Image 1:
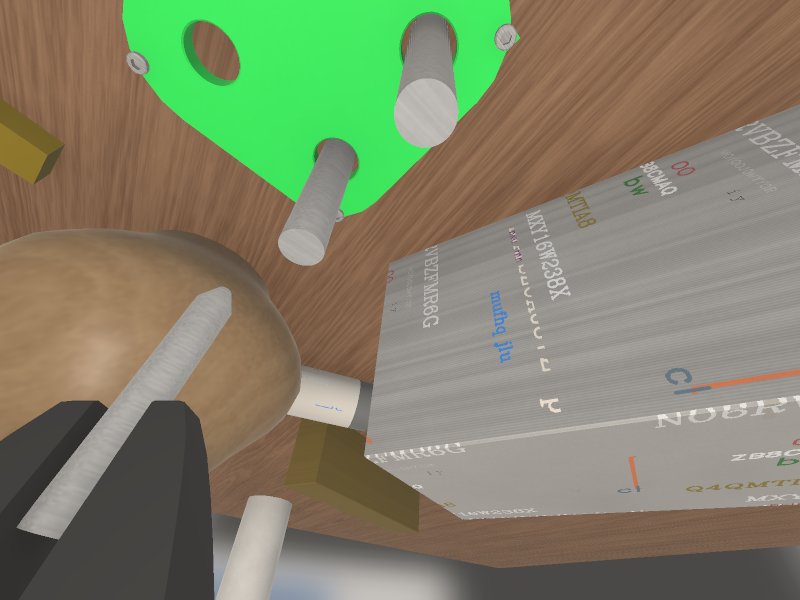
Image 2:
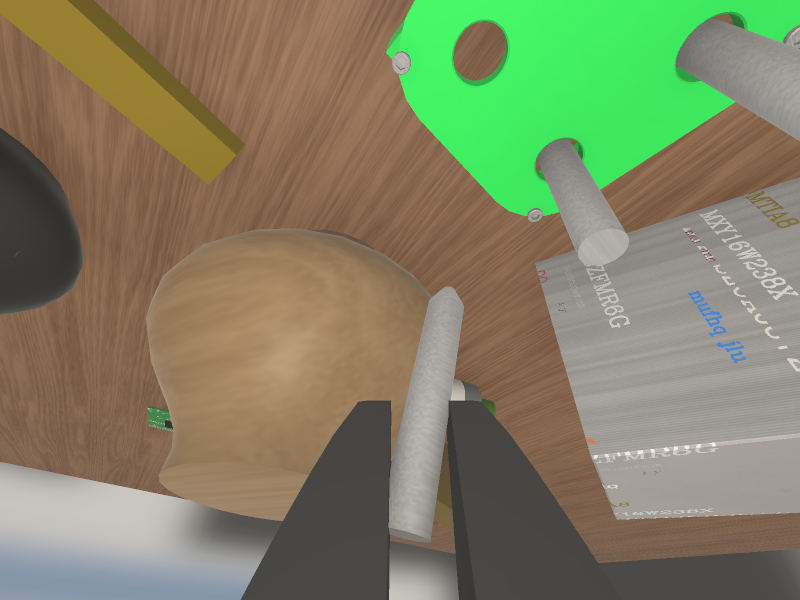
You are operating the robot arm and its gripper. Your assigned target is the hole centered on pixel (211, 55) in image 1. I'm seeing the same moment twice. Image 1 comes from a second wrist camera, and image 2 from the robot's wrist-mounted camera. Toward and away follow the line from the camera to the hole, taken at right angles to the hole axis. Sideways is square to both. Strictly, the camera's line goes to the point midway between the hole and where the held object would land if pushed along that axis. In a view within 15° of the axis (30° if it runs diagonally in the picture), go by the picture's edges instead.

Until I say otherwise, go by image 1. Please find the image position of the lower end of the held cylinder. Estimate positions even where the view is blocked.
[225, 290]

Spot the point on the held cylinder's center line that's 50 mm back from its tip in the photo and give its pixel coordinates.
[74, 498]

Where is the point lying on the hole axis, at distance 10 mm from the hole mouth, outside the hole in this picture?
[190, 68]

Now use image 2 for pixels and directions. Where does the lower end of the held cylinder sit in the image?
[448, 290]

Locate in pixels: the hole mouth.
[480, 55]

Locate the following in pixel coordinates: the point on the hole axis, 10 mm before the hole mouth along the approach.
[484, 68]

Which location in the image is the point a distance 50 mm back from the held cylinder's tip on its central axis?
[410, 498]

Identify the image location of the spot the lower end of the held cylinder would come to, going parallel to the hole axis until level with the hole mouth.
[446, 229]

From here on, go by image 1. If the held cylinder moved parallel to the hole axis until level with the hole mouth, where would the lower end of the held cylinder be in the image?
[259, 229]

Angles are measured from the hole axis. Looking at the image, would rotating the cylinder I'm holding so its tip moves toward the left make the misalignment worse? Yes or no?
No

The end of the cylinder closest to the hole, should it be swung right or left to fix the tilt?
It should be swung left.

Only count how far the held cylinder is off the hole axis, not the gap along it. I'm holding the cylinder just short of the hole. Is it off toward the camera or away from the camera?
It's off away from the camera.

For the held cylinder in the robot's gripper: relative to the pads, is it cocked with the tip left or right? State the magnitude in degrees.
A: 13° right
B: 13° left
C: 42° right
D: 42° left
A

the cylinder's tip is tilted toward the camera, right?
yes

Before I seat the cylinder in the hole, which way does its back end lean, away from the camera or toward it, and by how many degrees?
Away from the camera, by 8 degrees.

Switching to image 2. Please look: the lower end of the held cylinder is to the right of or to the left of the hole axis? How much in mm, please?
left, 13.0 mm

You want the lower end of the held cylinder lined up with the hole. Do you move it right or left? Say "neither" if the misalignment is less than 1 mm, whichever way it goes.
right
